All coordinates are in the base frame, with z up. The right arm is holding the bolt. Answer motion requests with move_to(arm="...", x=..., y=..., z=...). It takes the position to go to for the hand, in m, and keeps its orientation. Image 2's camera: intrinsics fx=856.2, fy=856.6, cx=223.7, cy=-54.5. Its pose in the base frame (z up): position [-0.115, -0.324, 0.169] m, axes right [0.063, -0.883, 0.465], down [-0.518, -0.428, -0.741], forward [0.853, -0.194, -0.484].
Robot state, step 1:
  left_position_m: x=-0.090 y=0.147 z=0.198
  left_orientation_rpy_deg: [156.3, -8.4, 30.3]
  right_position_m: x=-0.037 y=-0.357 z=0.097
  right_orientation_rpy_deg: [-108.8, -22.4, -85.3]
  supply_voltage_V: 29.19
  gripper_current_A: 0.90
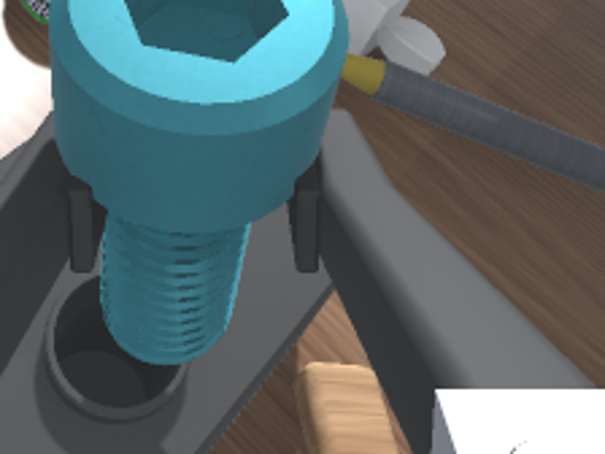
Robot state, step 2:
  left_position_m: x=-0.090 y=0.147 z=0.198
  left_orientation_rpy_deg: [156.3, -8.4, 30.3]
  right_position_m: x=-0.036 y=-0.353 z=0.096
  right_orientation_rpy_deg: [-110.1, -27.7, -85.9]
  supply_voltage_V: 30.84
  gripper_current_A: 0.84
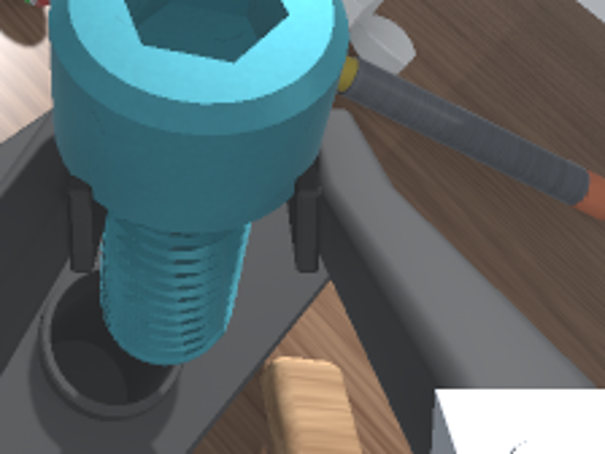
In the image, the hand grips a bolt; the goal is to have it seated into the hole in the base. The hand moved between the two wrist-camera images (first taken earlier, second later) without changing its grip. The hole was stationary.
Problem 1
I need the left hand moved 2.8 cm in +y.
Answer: move_to(arm="left", x=-0.090, y=0.175, z=0.198)
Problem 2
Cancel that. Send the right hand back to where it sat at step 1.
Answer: move_to(arm="right", x=-0.037, y=-0.357, z=0.097)
